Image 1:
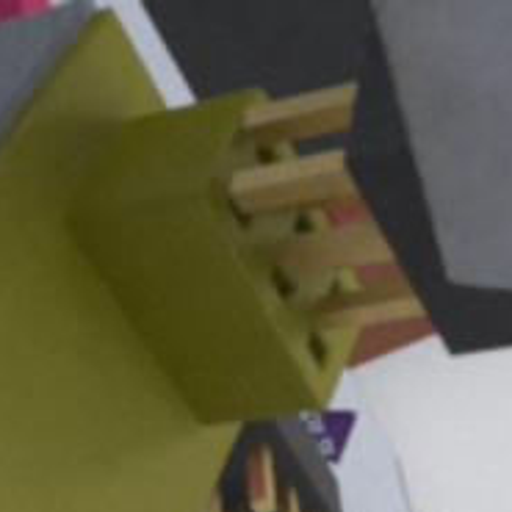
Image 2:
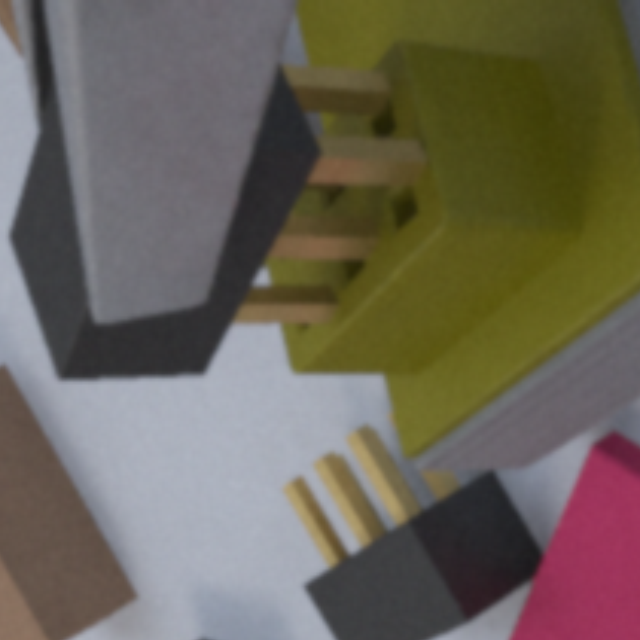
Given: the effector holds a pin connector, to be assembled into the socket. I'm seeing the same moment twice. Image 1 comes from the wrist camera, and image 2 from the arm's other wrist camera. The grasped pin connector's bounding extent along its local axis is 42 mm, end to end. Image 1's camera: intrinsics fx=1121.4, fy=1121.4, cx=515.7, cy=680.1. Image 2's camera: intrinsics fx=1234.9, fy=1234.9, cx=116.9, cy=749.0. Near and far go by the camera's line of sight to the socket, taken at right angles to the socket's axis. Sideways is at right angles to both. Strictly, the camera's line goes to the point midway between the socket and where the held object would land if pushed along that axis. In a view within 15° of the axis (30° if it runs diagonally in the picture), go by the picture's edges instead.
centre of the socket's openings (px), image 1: [295, 256]
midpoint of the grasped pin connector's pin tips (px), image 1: [288, 225]
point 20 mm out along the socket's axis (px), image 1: [418, 233]
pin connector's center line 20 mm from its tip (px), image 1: [414, 200]
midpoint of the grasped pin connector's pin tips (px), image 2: [353, 204]
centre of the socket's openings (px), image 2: [339, 220]
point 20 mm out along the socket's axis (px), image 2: [212, 211]
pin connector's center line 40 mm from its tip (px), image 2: [79, 197]
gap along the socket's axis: 0.8 mm
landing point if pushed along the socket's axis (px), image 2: [358, 204]
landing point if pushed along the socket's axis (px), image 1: [283, 226]
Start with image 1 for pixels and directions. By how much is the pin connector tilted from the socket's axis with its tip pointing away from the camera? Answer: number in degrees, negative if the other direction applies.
-3
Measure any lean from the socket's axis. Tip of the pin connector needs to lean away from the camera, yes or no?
Yes
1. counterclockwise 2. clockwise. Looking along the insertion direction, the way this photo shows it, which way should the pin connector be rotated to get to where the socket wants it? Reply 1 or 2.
2
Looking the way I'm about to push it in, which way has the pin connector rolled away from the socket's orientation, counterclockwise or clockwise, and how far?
Counterclockwise, 12°.
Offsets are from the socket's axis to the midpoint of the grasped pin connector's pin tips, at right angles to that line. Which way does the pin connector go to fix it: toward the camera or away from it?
Away from the camera, 1.7 mm.
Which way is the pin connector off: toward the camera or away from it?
Toward the camera, 1.7 mm.
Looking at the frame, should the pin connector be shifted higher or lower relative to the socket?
Lower
